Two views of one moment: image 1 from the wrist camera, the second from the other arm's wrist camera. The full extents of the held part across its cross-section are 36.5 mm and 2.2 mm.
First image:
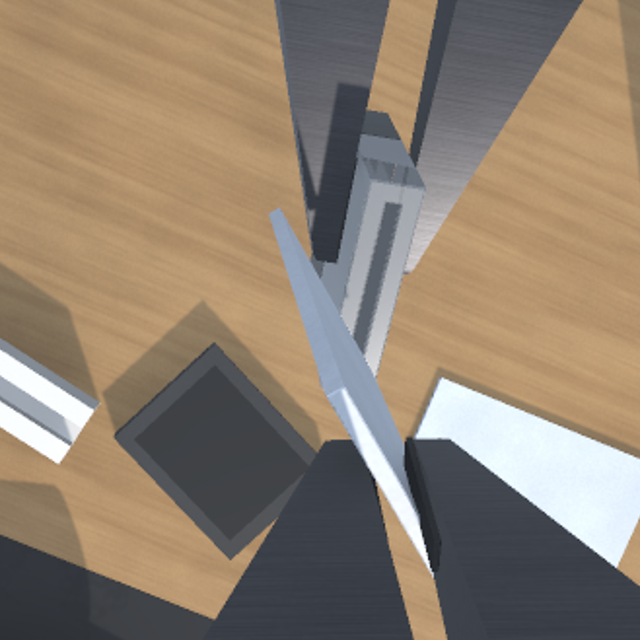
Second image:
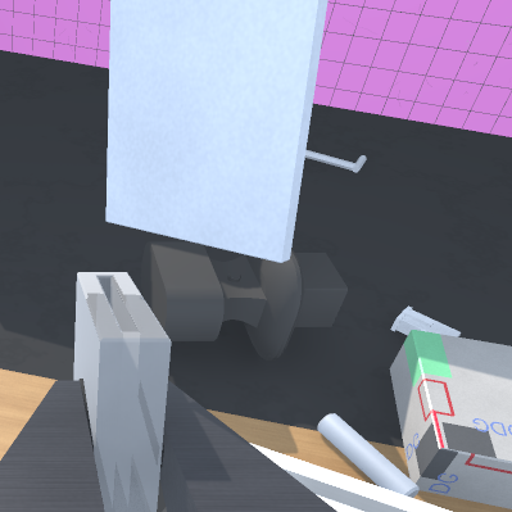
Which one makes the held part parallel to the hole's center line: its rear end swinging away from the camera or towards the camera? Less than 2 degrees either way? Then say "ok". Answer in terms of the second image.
away

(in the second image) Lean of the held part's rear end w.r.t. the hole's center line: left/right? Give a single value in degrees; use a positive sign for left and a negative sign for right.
1

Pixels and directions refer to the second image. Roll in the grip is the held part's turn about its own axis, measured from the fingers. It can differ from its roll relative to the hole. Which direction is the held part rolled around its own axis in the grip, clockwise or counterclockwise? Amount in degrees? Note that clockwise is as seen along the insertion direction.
counterclockwise, 29 degrees

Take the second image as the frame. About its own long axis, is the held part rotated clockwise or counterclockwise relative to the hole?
counterclockwise

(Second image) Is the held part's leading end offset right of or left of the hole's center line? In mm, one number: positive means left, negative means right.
-11.5

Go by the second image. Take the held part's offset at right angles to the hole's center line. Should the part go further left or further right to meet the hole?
left

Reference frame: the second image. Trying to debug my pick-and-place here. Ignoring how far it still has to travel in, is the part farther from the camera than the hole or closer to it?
Closer

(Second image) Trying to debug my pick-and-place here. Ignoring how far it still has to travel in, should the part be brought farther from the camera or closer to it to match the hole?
Farther
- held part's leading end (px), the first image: (322,295)
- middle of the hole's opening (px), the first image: (371,294)
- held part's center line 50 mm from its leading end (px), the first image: (366,409)
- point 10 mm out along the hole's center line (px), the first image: (377,316)
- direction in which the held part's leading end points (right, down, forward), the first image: [-0.06, -0.42, 0.91]
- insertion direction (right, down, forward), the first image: [-0.01, -0.49, 0.87]
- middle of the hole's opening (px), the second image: (116,299)
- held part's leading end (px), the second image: (188,239)
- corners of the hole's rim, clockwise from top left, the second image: (98,275), (111,275), (140,331), (123,331)
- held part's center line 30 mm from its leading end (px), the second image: (203,40)
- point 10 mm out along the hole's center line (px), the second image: (119,243)
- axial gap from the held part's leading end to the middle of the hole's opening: 11.3 mm
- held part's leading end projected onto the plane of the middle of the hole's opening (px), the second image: (182,304)
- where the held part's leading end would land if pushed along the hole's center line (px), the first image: (317,271)

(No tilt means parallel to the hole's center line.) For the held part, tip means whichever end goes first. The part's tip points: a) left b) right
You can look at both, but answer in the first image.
a

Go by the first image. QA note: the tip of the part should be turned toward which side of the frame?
Right
